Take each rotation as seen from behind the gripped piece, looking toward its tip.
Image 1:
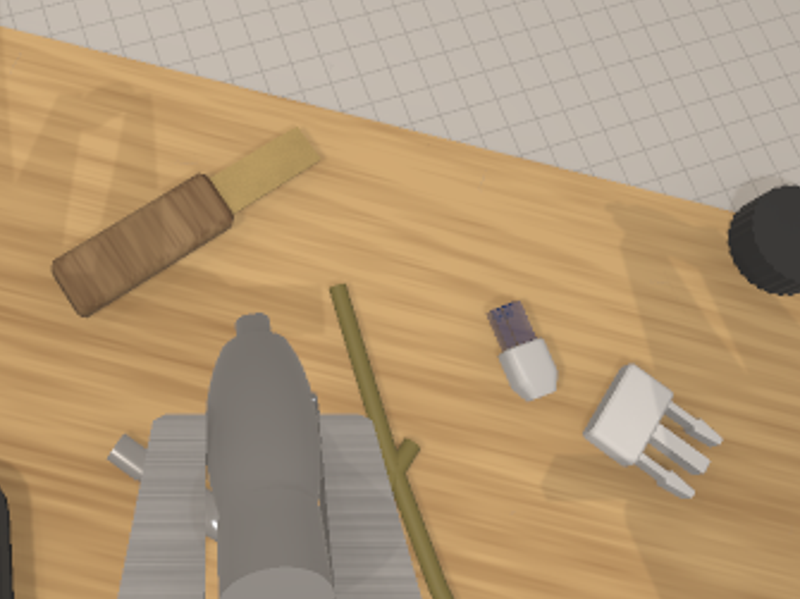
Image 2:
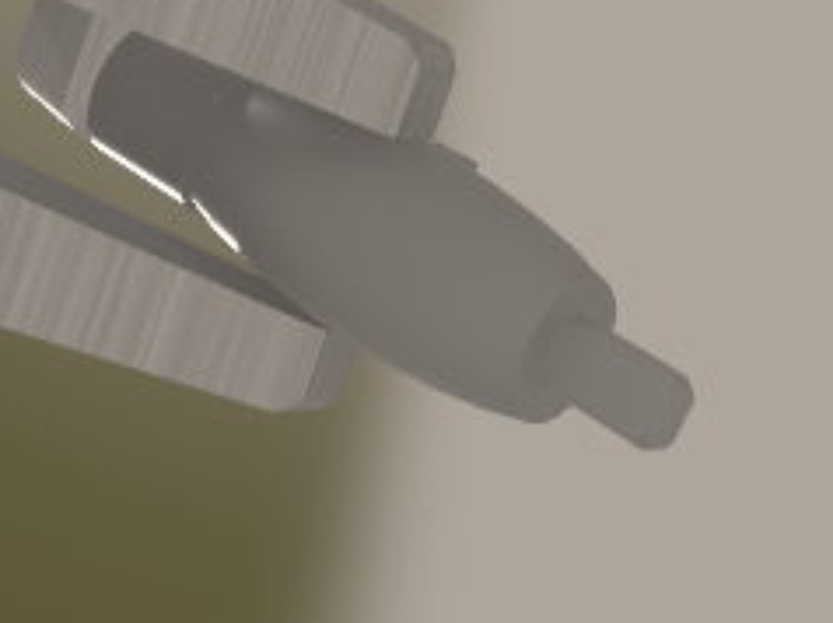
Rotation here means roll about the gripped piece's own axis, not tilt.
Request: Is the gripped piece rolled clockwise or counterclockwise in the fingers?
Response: Counterclockwise
